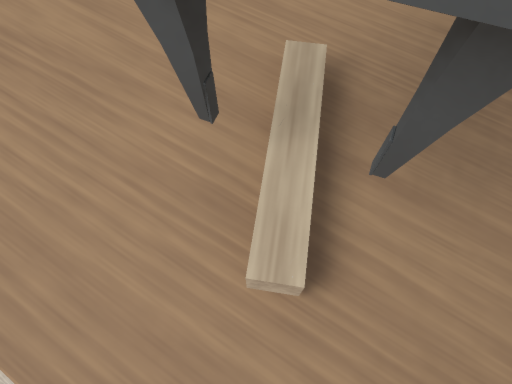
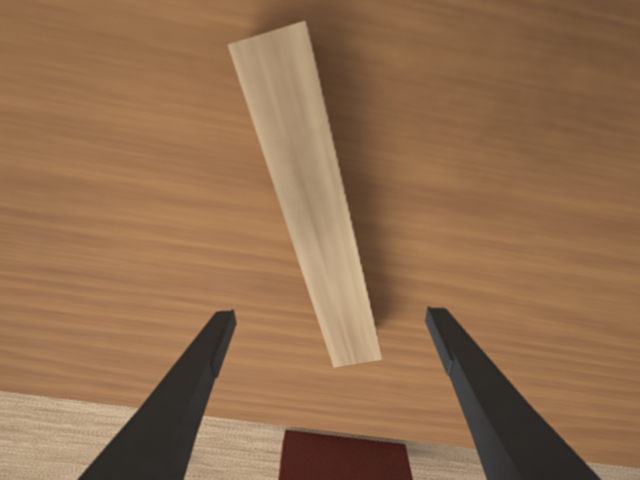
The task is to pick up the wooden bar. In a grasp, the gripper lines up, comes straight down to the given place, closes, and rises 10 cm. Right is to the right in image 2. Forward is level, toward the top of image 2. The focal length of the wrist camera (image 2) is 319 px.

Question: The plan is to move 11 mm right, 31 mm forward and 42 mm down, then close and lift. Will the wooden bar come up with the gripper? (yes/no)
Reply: yes
